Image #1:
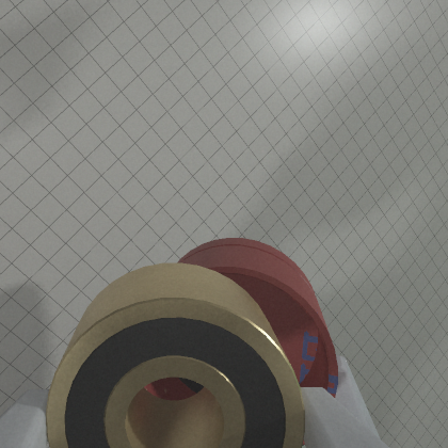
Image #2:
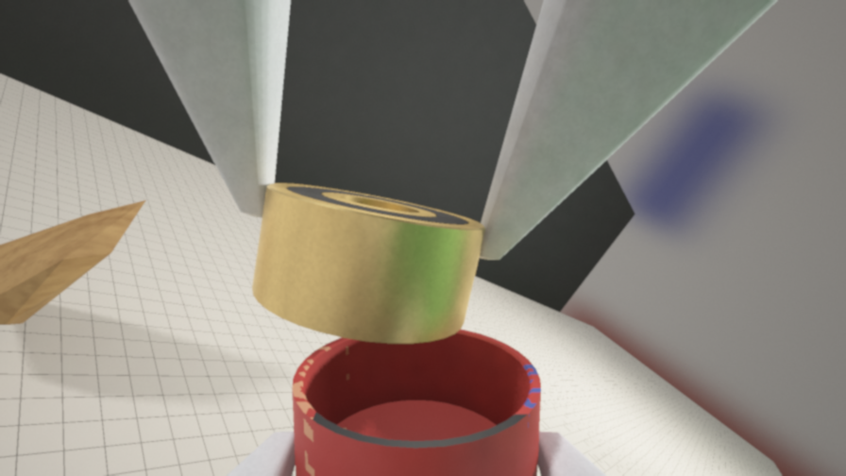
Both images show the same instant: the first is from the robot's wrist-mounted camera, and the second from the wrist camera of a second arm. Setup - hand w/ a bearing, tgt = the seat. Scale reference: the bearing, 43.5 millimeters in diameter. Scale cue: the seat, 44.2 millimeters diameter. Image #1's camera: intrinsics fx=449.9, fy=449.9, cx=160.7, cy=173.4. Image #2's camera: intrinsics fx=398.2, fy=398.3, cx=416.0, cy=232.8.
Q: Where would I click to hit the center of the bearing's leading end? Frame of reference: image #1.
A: [173, 363]
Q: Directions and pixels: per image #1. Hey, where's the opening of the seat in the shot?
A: [230, 366]
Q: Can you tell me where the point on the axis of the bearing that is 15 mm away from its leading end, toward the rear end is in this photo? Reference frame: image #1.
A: [174, 406]
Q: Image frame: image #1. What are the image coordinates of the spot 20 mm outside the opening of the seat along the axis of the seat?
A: [223, 417]
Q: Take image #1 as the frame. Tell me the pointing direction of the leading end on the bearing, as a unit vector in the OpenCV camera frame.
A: [0.02, -0.09, 1.00]
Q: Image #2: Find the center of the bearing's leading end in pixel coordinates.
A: [362, 296]
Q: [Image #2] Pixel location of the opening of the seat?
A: [416, 368]
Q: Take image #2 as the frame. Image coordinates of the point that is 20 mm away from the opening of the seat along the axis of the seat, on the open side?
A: [416, 271]
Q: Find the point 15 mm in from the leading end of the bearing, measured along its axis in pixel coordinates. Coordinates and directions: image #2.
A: [375, 227]
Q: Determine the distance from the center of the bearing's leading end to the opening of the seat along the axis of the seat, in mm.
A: 13.2 mm
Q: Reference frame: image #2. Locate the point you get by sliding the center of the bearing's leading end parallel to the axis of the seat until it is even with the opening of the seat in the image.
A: [363, 356]
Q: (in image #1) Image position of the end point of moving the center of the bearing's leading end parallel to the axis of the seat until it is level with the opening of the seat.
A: [183, 336]
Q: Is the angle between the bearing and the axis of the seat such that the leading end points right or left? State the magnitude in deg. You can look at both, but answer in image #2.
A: Left, 11 deg
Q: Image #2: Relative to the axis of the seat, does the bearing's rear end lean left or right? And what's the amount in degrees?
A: Right, 11 deg
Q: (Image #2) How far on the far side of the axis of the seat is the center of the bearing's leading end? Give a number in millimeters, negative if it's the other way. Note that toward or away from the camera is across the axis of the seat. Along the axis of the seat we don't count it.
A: 6.3
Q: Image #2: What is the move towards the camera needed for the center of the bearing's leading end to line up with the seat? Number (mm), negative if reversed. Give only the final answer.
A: 6.3
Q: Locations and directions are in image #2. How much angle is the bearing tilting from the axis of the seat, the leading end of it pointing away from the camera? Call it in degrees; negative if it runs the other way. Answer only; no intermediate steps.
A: 1
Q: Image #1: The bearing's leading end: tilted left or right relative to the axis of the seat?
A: Left
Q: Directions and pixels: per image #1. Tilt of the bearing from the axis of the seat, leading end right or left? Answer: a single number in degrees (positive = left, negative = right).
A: 11
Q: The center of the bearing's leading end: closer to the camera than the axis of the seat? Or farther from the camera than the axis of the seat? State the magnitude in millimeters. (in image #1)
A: Closer, 3.6 mm
